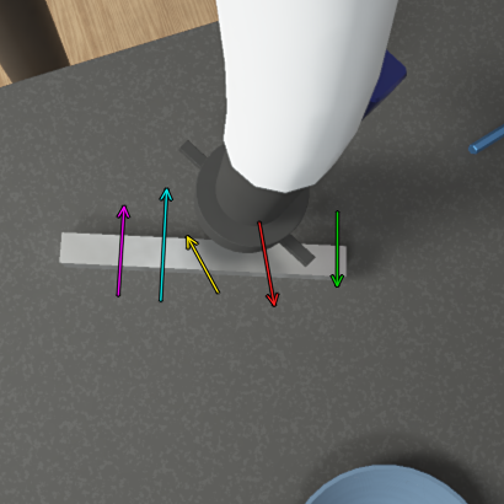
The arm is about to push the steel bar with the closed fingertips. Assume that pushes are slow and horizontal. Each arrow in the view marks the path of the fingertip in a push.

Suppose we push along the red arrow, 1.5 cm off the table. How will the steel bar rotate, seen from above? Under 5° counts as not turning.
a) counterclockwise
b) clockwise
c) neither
b
